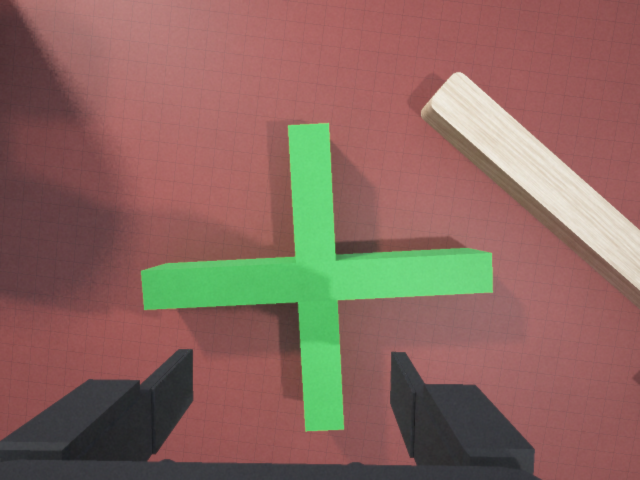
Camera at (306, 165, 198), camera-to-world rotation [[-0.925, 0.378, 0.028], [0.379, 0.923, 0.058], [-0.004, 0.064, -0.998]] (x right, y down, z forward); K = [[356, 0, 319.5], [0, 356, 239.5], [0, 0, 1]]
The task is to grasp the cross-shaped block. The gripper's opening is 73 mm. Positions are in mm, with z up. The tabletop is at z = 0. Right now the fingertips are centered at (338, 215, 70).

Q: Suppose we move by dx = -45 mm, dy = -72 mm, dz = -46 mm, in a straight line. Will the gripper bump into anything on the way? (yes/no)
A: no

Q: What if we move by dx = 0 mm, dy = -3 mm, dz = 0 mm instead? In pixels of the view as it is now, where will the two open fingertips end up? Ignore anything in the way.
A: (189, 367) and (387, 369)

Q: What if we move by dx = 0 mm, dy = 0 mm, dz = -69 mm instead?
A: (237, 320) and (366, 322)

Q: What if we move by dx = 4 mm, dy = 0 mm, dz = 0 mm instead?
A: (182, 379) and (379, 381)

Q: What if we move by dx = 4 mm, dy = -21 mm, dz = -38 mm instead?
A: (197, 302) and (351, 304)
